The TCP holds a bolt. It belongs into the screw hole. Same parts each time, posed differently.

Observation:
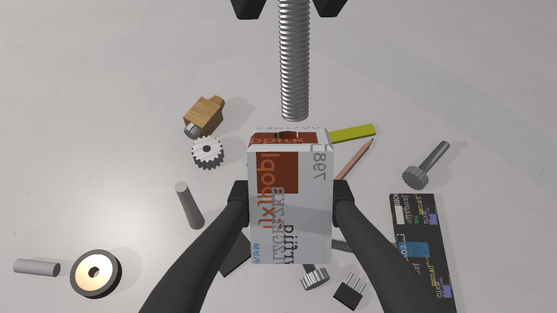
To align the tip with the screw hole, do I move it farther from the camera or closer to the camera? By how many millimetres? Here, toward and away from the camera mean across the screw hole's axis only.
closer, 3.3 mm

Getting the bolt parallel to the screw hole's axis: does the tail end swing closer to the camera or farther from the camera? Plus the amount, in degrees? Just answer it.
farther, 16°

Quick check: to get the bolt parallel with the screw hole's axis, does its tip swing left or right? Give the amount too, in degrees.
left, 1°

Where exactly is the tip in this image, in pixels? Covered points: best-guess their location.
(295, 115)

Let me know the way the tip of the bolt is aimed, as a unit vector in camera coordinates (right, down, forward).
[0.03, 0.82, 0.58]

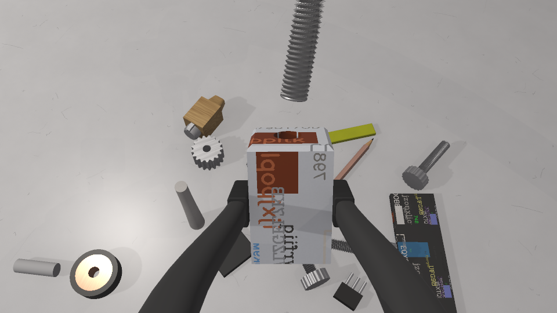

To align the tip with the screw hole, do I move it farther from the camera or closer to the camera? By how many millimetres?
closer, 1.3 mm

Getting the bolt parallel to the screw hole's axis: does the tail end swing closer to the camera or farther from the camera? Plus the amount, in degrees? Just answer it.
farther, 4°

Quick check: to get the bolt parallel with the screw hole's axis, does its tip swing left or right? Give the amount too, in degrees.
right, 10°

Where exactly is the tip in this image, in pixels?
(293, 98)

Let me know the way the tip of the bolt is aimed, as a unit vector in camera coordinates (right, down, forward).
[-0.15, 0.91, 0.39]

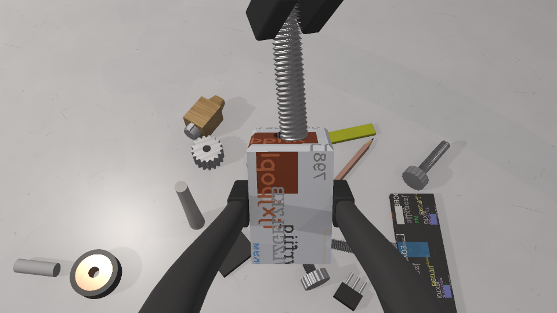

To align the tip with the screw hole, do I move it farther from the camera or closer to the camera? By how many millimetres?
farther, 4.9 mm

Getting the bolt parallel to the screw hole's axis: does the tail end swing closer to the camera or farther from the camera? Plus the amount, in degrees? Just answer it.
farther, 2°

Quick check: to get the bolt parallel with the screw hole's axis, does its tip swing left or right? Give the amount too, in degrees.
left, 4°

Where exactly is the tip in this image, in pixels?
(294, 136)

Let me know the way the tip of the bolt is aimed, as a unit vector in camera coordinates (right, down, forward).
[0.08, 0.93, 0.36]

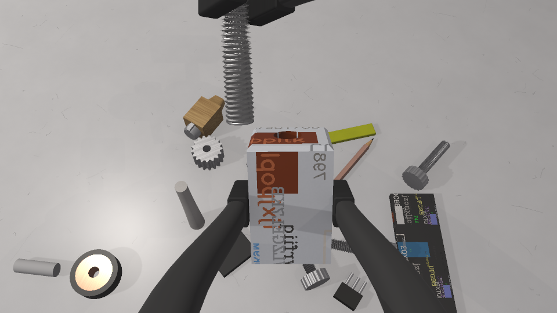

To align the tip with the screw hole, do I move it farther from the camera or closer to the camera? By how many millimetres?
farther, 3.8 mm

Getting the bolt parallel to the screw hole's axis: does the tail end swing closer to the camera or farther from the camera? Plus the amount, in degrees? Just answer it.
0°

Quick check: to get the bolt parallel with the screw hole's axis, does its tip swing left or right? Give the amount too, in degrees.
0°

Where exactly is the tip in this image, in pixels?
(240, 122)

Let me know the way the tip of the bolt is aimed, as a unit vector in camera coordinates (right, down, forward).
[0.02, 0.95, 0.33]

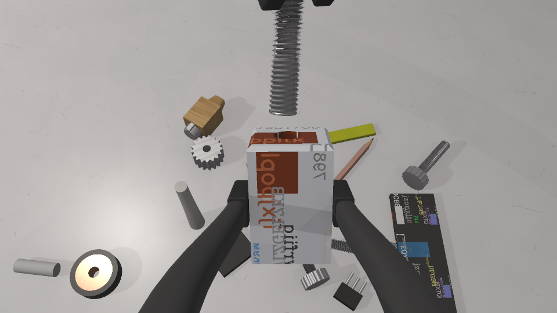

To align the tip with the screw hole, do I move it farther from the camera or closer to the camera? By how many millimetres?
farther, 4.6 mm

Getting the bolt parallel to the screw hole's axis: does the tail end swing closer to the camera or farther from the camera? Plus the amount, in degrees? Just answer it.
closer, 2°

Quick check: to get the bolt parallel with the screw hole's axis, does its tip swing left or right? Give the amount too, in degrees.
right, 4°

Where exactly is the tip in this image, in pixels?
(282, 113)

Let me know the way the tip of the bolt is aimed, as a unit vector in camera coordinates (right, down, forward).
[-0.06, 0.95, 0.29]

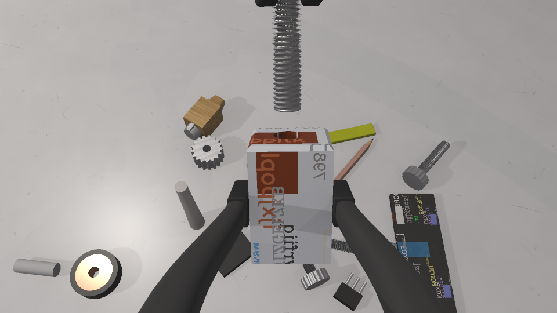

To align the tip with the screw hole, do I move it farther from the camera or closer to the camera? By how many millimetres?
0.0 mm

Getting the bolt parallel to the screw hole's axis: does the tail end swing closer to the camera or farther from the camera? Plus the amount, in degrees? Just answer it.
0°

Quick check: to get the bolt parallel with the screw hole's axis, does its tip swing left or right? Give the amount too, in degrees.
0°

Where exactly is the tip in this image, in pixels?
(287, 109)

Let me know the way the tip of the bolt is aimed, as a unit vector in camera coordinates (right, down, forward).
[0.02, 0.94, 0.33]

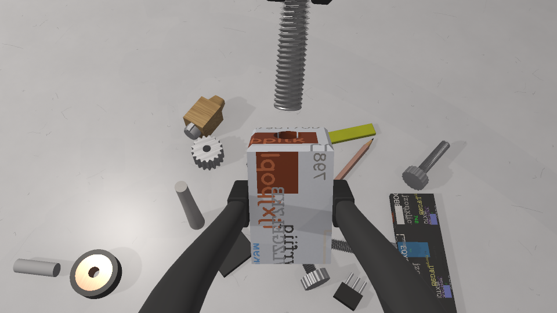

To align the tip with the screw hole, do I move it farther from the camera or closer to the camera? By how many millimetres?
farther, 3.0 mm

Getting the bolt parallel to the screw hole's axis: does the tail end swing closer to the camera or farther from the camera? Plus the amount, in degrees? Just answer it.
farther, 2°

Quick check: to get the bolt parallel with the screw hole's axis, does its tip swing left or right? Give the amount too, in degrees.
right, 5°

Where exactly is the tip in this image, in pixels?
(287, 107)

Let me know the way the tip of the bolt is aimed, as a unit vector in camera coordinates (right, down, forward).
[-0.07, 0.93, 0.36]

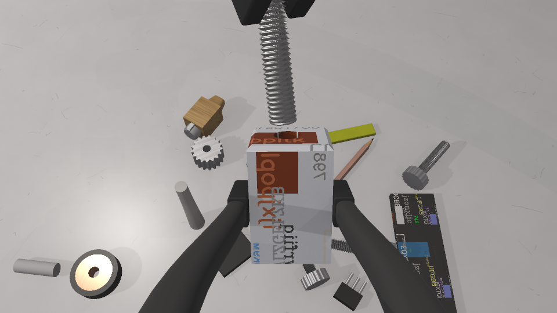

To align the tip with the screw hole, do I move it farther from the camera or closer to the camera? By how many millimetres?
farther, 1.2 mm

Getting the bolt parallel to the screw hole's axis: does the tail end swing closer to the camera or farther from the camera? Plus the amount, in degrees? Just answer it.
farther, 2°

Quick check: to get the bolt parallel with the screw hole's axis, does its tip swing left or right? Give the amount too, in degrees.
left, 5°

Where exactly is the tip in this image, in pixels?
(283, 121)

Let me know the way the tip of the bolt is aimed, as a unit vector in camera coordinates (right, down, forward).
[0.11, 0.92, 0.37]
